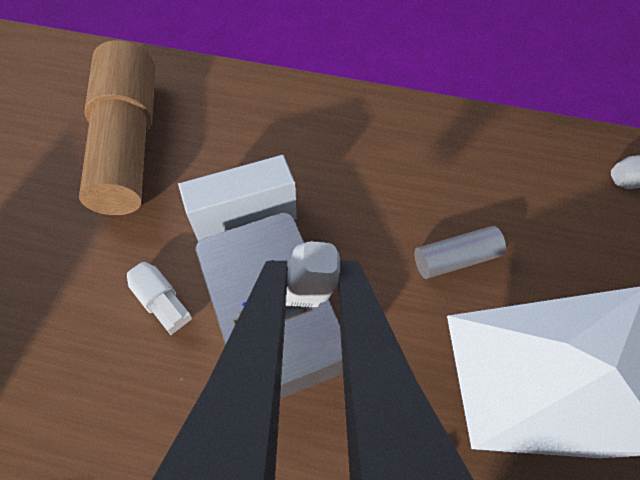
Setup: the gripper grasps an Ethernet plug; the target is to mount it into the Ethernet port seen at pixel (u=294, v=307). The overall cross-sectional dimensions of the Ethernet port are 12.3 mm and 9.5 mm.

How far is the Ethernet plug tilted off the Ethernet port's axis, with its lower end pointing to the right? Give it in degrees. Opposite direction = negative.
-10

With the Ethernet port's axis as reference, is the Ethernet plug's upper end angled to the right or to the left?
Right

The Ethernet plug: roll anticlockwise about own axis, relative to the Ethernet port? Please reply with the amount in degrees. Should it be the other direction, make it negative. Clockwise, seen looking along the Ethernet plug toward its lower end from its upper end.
-21

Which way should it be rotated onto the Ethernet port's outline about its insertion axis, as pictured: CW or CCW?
CCW

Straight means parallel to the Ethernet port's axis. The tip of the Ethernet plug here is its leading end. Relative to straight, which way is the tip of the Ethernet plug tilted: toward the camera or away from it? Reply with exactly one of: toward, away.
away

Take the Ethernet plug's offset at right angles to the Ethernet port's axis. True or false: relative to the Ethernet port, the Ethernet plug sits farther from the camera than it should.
False

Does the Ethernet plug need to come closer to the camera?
No.

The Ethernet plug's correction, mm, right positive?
-2.9 mm

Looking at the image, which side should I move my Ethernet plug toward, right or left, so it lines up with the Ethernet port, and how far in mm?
Left, 2.9 mm

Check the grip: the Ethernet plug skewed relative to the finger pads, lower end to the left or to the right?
Left

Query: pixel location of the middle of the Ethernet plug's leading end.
(301, 297)

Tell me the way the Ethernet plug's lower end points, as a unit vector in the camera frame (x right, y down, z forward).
[-0.20, 0.45, 0.87]

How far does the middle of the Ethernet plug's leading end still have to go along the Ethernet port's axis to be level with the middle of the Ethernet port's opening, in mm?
28.3 mm

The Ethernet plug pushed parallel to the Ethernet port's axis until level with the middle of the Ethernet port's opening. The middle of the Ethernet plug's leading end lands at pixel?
(302, 323)
